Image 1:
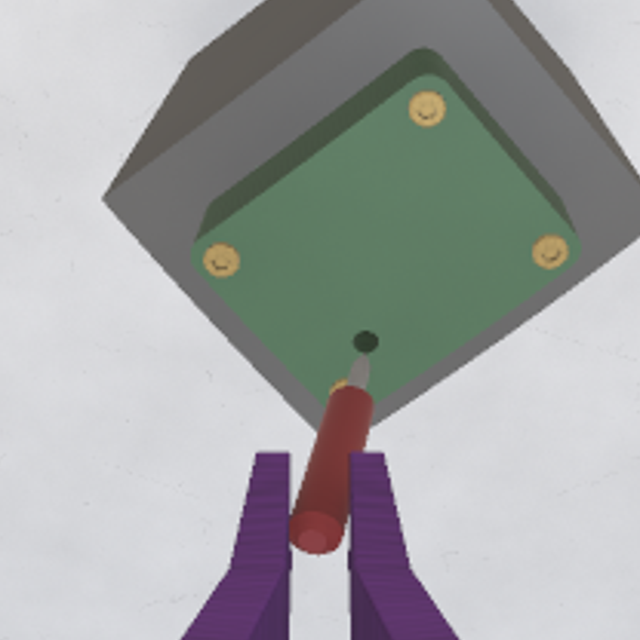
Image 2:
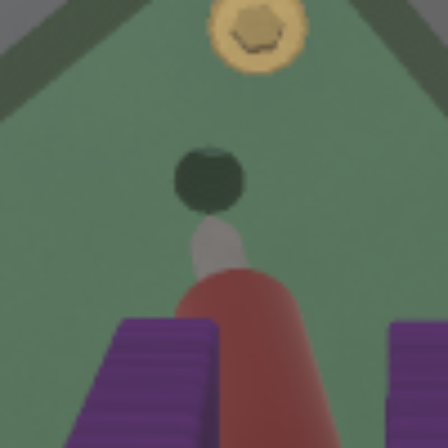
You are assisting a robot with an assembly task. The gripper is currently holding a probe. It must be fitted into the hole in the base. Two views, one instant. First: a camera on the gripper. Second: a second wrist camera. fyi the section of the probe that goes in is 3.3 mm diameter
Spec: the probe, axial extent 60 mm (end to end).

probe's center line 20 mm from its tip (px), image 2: (237, 332)
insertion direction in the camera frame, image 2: [-0.04, -0.36, 0.93]
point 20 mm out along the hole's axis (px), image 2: (201, 285)
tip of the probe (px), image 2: (209, 218)
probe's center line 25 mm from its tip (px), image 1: (346, 420)
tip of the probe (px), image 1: (364, 354)
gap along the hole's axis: 6.3 mm
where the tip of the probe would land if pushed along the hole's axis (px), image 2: (211, 187)
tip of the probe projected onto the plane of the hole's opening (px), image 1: (365, 339)
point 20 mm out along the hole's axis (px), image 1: (364, 392)
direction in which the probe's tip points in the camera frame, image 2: [-0.14, -0.37, 0.92]
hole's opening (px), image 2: (209, 180)
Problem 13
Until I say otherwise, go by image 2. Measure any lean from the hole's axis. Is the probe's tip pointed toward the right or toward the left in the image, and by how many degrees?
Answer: Toward the left, 6°
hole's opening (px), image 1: (365, 342)
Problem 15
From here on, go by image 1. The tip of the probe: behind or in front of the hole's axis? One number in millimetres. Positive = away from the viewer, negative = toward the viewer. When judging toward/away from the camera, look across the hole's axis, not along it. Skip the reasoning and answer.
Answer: -0.5
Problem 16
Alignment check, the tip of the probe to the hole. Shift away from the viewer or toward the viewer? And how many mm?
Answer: 0.5 mm away
